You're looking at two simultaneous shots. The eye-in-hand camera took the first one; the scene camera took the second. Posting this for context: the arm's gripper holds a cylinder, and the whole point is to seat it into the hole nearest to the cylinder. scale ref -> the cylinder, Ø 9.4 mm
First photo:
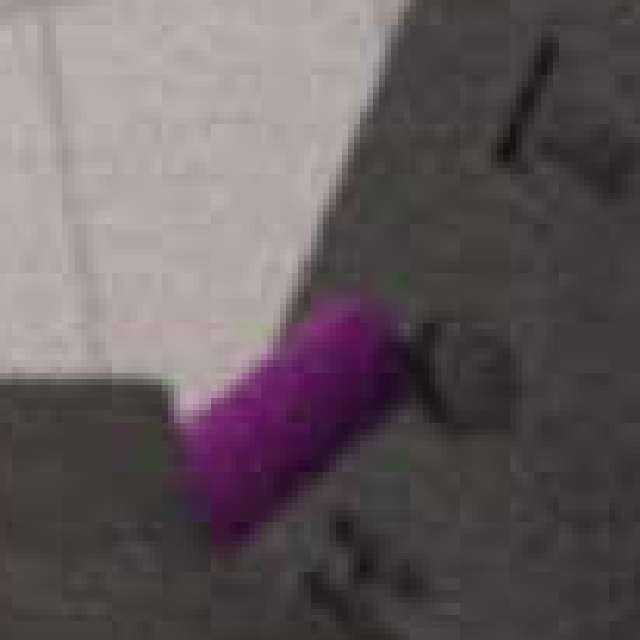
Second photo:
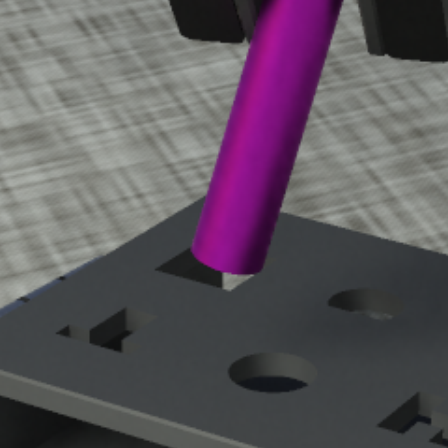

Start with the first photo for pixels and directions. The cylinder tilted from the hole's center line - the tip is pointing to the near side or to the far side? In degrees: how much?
6.2 deg to the near side
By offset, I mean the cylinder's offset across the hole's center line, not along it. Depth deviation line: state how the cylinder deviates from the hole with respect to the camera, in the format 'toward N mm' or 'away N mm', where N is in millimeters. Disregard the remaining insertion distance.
toward 4 mm
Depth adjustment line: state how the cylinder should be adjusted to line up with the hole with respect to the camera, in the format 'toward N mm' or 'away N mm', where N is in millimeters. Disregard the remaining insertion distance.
away 4 mm
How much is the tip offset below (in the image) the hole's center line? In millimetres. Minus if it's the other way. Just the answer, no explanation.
-5
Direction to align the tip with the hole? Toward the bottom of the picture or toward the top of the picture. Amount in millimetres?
5 mm down
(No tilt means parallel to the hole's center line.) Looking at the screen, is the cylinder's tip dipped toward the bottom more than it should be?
No
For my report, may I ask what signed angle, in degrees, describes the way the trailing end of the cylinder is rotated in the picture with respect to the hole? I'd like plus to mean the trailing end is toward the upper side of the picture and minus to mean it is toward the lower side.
-12.8°
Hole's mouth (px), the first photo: (464,379)
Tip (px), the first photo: (365,356)
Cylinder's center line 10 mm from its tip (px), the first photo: (286,422)
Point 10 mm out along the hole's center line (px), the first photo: (391,411)
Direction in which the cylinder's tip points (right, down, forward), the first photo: [0.68, -0.54, 0.50]
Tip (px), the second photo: (227,257)
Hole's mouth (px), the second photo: (272,372)
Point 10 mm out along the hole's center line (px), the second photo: (274,301)
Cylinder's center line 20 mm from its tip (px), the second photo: (269,114)
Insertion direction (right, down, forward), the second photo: [-0.05, 0.93, 0.37]
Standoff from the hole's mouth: 15 mm
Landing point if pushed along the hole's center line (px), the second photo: (225,365)
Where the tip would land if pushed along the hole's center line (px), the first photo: (477,310)
